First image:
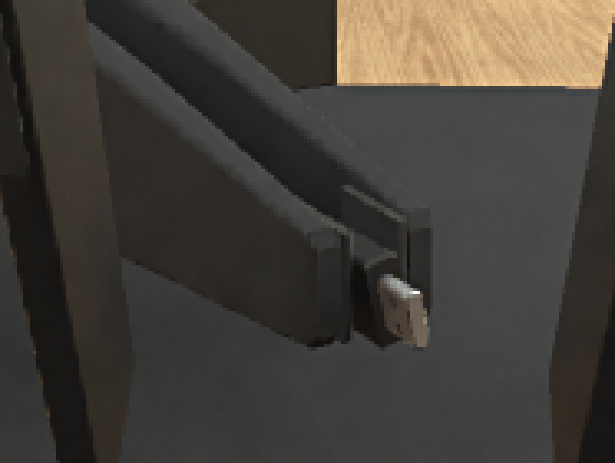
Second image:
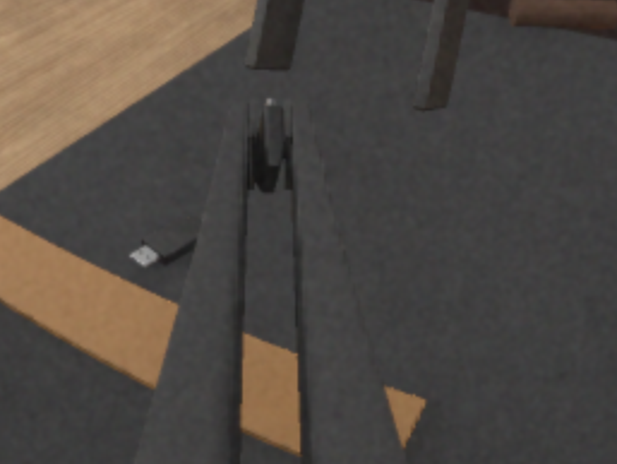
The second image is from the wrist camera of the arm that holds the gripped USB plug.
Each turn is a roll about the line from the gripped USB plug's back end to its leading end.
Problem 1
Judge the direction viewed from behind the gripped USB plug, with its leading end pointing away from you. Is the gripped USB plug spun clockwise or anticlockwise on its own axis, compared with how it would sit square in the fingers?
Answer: clockwise
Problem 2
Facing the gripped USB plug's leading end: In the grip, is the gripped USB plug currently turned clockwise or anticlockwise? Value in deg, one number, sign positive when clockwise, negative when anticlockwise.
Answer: -12
